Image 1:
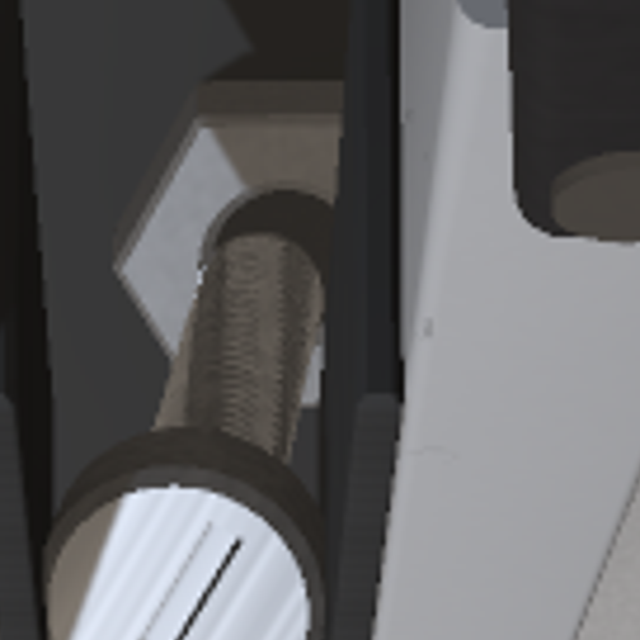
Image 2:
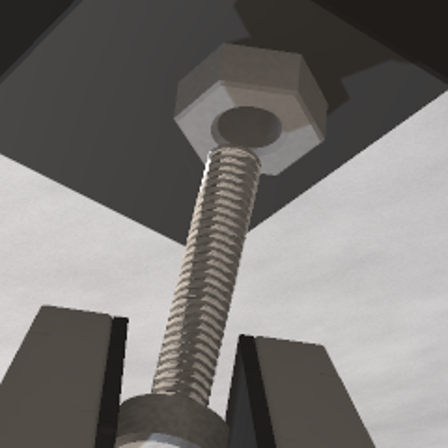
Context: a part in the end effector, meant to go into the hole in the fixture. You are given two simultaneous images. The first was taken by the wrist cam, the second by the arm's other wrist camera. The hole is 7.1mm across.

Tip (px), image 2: (234, 161)
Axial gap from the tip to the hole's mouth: 5 mm
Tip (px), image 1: (261, 291)
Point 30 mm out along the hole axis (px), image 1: (300, 515)
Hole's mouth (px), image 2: (249, 132)
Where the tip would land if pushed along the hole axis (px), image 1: (259, 257)
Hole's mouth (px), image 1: (286, 267)
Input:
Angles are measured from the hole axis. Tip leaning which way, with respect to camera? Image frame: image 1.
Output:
Away from the camera.
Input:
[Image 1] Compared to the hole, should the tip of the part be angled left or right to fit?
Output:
Left.
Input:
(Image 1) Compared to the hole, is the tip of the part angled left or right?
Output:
Right.
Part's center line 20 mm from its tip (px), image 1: (222, 441)
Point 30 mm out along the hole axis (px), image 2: (225, 367)
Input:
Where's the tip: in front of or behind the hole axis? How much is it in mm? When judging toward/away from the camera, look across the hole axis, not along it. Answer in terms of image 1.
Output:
1 mm in front
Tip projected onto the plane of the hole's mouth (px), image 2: (238, 127)
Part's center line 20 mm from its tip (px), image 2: (199, 310)
